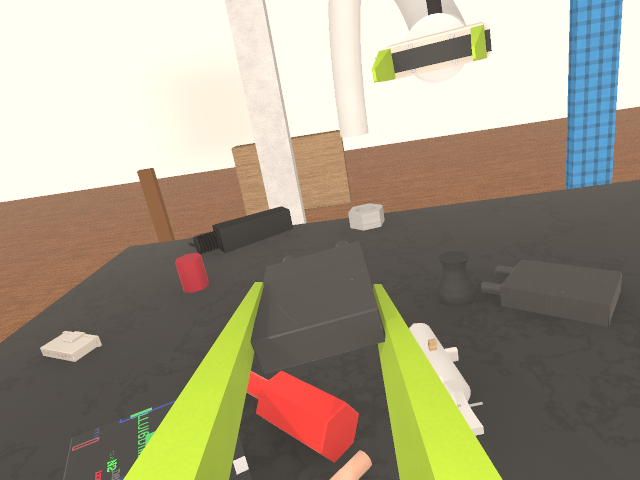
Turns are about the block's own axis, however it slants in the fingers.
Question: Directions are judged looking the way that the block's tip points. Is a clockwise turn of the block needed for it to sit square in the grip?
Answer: yes
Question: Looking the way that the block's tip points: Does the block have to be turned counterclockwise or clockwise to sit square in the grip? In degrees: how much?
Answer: clockwise, 17.6°
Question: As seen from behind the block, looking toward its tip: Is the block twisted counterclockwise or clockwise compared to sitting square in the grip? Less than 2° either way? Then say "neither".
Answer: counterclockwise
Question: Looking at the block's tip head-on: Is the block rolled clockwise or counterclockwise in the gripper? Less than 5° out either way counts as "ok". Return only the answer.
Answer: clockwise
